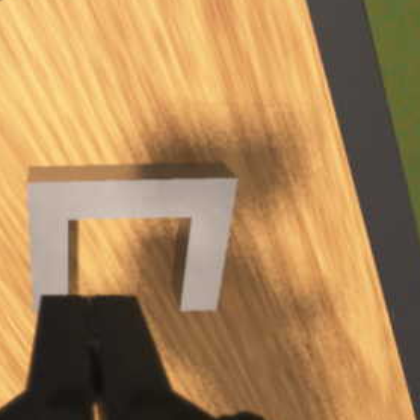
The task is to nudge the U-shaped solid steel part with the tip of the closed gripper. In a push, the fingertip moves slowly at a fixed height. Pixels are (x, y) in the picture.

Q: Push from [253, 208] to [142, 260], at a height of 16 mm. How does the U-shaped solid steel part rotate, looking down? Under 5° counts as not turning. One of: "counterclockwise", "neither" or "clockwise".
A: clockwise
